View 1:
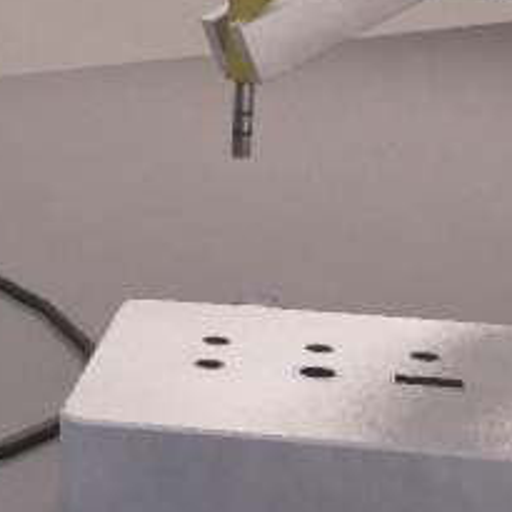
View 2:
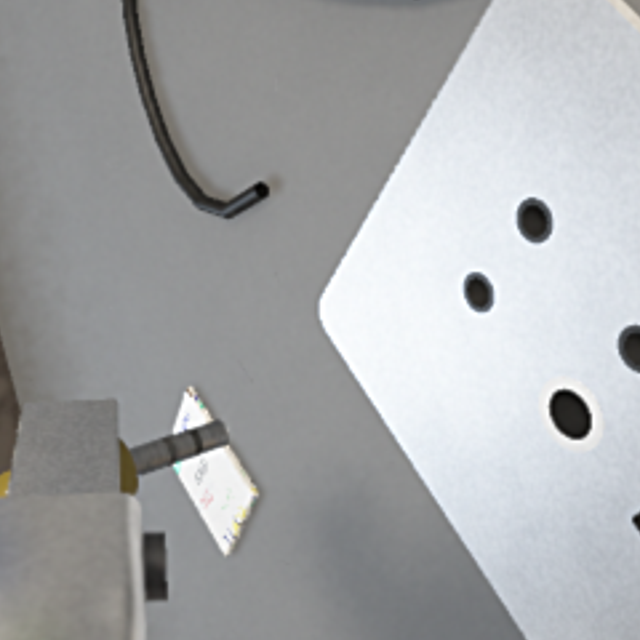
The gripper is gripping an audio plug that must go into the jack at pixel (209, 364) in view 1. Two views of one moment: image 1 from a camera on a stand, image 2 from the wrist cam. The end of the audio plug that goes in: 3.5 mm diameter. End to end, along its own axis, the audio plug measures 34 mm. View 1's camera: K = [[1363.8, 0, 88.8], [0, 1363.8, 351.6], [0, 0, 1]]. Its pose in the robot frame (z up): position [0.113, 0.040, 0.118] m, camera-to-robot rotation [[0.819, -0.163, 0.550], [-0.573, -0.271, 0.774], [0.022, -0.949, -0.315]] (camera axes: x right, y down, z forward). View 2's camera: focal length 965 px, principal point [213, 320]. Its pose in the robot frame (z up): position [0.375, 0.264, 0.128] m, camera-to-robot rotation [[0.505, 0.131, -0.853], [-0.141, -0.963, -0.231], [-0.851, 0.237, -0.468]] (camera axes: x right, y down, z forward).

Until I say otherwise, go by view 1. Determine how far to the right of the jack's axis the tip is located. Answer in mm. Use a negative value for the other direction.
3.6

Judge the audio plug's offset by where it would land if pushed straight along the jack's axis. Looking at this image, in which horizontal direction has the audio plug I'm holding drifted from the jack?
To the right.

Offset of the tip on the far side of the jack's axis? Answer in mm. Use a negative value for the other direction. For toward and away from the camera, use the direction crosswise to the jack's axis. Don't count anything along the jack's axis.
-8.0

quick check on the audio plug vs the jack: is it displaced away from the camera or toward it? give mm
toward the camera, 8.0 mm

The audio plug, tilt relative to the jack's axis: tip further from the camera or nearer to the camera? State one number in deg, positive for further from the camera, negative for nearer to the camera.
0
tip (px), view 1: [240, 158]
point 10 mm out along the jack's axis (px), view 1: [212, 315]
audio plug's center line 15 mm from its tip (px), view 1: [245, 73]
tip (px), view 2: [224, 431]
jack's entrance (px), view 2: [478, 292]
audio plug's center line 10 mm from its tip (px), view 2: [153, 456]
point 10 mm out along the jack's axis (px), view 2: [425, 309]
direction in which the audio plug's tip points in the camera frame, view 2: [0.85, -0.24, 0.47]
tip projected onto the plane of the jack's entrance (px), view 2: [469, 347]
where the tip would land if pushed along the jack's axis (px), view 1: [227, 378]
